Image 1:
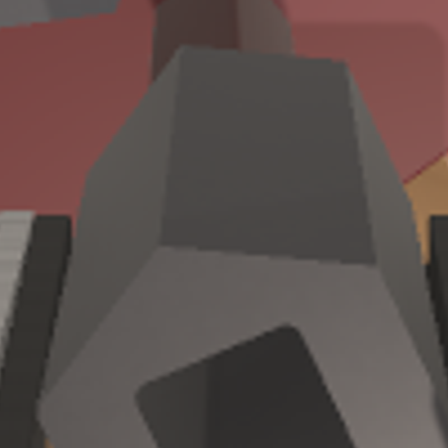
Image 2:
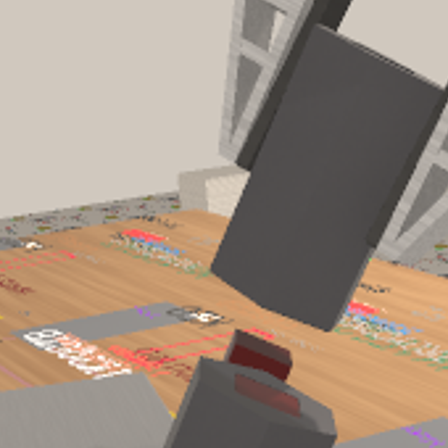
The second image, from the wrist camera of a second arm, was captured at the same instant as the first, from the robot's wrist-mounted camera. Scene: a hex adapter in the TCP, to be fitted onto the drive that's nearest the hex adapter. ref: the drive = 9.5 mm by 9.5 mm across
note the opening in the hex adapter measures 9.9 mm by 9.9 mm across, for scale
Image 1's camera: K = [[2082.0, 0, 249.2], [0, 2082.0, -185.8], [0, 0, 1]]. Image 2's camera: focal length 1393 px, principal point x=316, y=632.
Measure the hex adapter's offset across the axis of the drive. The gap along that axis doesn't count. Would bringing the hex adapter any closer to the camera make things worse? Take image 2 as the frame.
No
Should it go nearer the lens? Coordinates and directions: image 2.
Yes
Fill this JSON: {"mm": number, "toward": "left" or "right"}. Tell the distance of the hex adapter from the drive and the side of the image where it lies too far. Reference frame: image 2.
{"mm": 1.2, "toward": "left"}
